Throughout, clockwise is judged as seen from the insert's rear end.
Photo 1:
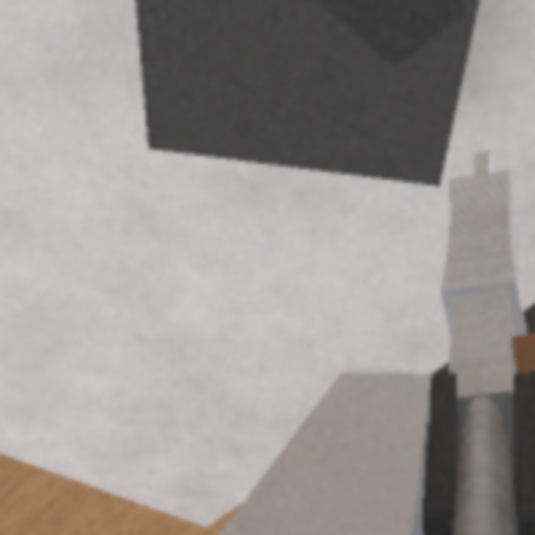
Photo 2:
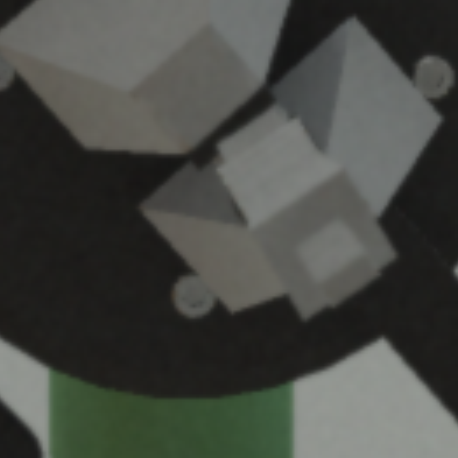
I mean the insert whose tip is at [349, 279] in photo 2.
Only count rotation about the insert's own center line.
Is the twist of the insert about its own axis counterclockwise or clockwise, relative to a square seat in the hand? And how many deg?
Counterclockwise, 10°
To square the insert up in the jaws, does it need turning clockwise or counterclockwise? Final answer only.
Clockwise
